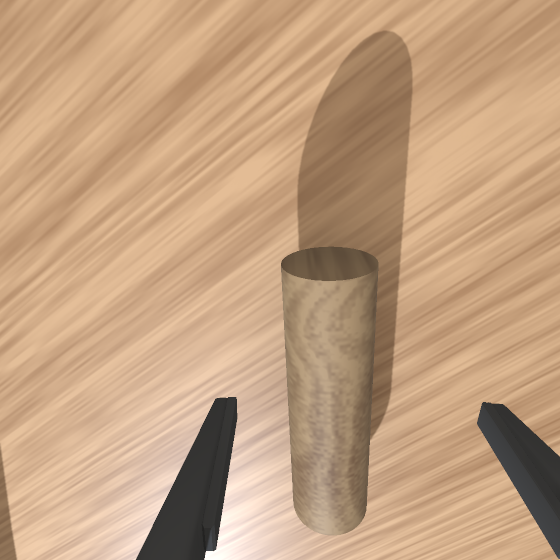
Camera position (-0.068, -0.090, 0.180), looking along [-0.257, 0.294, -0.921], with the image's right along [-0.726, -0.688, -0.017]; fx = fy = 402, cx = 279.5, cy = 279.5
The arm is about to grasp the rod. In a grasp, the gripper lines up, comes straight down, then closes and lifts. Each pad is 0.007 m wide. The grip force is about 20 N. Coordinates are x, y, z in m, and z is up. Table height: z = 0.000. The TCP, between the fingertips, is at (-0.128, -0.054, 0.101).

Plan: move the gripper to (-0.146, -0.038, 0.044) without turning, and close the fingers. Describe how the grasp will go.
The fingers miss it, and close on air.

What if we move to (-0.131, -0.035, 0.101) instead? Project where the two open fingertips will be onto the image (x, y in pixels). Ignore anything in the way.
(199, 454) and (425, 459)

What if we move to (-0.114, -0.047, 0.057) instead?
(209, 308) and (382, 311)

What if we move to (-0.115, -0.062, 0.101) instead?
(222, 355) and (478, 360)
